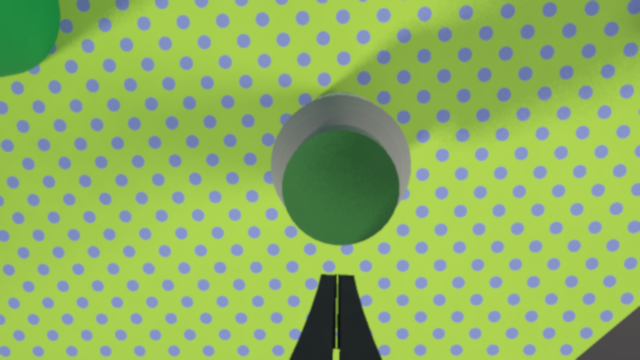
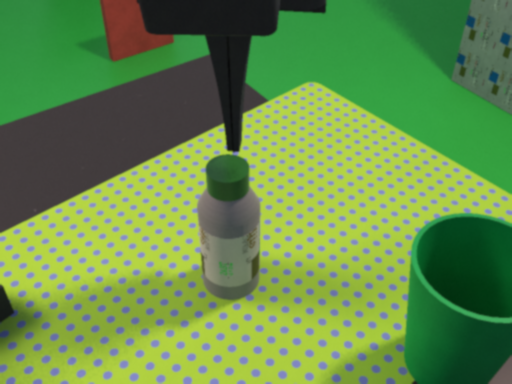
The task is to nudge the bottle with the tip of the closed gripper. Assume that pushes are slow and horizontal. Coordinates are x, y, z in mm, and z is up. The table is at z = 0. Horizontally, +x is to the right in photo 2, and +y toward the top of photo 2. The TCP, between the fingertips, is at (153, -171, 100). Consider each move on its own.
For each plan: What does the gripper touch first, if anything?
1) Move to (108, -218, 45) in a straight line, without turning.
The bottle
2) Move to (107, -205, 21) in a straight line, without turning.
The bottle
